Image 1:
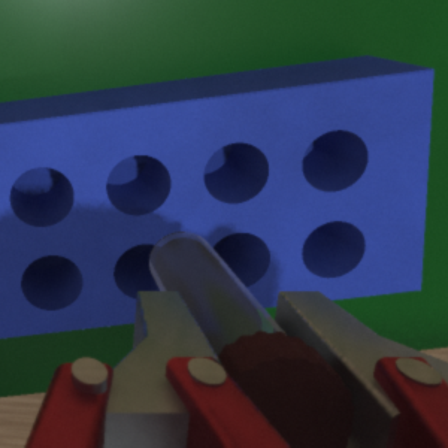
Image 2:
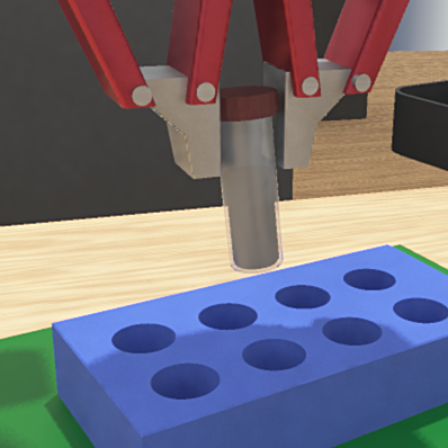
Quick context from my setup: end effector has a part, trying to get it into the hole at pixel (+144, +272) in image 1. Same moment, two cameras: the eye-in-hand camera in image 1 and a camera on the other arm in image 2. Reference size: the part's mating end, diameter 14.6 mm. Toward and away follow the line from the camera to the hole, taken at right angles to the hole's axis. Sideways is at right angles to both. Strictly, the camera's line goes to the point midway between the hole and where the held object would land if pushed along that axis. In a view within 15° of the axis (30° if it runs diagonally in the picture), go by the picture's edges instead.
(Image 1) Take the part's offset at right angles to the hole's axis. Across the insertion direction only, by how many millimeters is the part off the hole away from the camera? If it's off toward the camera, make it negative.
-12.3 mm
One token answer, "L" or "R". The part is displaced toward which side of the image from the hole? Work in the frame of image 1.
R
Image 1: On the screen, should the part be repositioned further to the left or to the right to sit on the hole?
It should be repositioned further to the left.
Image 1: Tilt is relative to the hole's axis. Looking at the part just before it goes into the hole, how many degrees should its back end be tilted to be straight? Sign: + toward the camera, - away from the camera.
-6°
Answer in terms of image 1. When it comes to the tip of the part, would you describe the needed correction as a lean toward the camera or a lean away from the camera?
Toward
